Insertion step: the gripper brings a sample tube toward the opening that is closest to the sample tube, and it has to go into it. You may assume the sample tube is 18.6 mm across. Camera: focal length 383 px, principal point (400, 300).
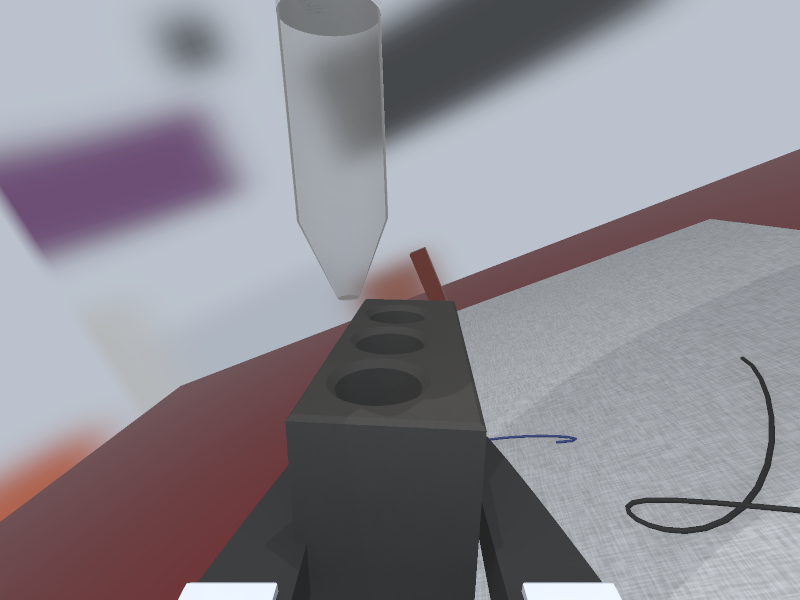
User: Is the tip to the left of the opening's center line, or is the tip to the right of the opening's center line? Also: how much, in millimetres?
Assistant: left, 7 mm
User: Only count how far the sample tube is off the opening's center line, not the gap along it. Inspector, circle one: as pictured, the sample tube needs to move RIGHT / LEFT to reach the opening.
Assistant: Right
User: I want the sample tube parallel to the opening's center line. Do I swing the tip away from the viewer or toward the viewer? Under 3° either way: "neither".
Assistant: neither
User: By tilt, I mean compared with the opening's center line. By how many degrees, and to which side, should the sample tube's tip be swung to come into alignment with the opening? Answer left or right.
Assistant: 2 degrees, left
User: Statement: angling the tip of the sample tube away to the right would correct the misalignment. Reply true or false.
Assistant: false
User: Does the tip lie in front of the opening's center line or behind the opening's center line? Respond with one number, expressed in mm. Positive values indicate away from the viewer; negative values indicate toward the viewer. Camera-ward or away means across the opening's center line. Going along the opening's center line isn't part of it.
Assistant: -2
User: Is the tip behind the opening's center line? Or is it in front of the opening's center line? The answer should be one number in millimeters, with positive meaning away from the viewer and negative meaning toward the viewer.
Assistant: -2
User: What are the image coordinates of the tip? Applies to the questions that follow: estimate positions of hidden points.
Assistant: (348, 297)
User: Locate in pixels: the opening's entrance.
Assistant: (378, 379)
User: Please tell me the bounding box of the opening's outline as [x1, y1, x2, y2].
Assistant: [334, 361, 422, 401]
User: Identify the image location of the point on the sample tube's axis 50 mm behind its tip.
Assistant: (330, 35)
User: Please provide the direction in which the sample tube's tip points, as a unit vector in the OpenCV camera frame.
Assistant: [0.03, 0.97, 0.26]
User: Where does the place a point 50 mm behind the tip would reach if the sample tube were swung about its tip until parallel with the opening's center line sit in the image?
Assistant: (341, 36)
